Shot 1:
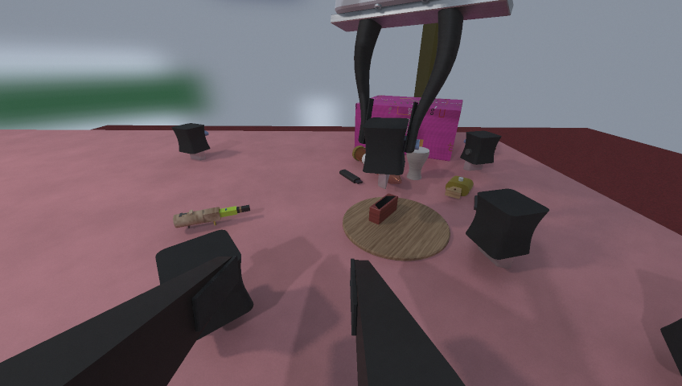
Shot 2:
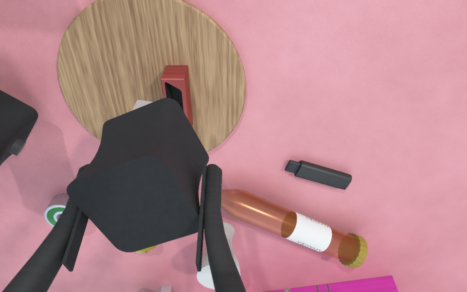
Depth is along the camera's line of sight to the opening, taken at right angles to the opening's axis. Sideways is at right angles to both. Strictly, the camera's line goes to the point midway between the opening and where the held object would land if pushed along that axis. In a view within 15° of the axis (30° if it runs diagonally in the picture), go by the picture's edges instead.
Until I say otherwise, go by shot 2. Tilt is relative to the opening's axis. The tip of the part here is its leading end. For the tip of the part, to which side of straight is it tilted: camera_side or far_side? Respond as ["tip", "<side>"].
["tip", "far_side"]

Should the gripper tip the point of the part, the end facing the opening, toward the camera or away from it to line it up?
Toward the camera

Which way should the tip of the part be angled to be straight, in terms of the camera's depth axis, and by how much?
Toward the camera, 3°

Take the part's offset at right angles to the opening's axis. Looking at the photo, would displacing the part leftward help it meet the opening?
No

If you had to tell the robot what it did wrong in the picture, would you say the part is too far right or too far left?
I'd say it's too far left.

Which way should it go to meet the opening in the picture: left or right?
Right

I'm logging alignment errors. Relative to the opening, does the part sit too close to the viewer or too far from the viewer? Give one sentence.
It sits too close to the viewer.

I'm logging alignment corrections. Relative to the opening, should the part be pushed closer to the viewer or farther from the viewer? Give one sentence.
It should be pushed farther from the viewer.

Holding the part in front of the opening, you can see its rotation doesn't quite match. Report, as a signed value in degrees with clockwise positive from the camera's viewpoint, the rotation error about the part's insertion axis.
-23 degrees

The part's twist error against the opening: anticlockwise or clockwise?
The twist error is anticlockwise.

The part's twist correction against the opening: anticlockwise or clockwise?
The twist correction is clockwise.
